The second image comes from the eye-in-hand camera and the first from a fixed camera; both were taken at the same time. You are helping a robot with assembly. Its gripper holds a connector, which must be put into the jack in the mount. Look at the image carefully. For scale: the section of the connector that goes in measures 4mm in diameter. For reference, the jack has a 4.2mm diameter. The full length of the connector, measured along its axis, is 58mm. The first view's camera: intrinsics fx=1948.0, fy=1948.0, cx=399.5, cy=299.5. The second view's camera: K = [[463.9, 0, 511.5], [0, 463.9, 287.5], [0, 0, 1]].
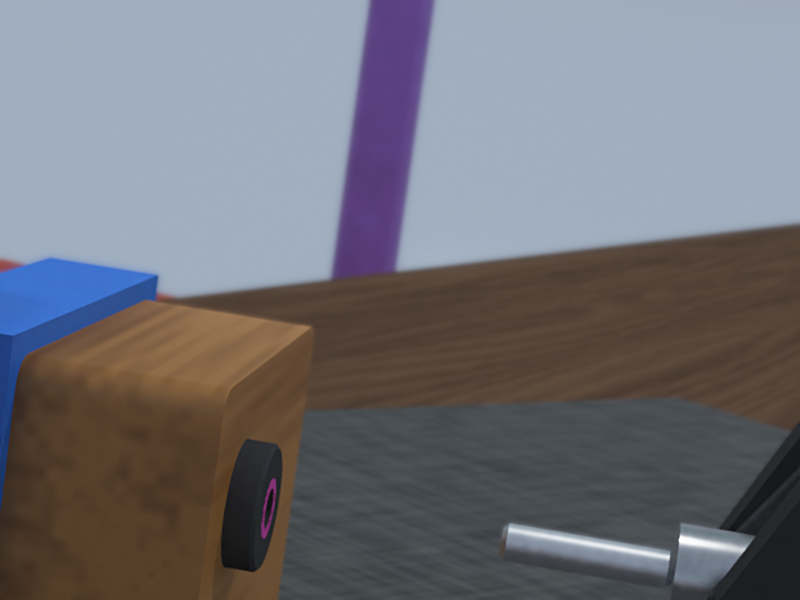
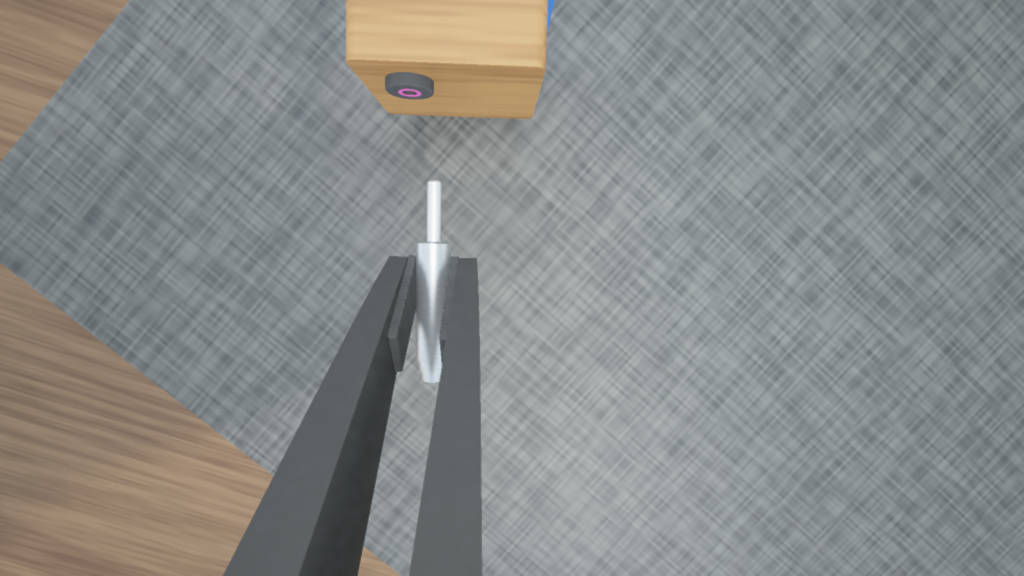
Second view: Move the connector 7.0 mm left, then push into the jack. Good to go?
Yes. It's already straight, so go ahead.
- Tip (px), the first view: [501, 541]
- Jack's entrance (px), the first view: [268, 508]
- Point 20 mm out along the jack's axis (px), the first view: [461, 541]
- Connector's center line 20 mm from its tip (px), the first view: [692, 574]
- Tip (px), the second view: [434, 180]
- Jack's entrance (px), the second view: [409, 92]
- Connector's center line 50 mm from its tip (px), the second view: [432, 351]
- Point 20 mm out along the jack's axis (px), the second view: [409, 165]
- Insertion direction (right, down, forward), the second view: [0.03, -0.99, -0.10]
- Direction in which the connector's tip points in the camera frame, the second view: [0.03, -0.99, -0.10]
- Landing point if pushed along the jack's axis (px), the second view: [435, 94]
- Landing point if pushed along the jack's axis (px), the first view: [279, 502]
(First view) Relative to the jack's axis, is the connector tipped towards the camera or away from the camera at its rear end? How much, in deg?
0 deg
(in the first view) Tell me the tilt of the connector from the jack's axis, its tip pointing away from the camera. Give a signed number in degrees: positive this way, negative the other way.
0
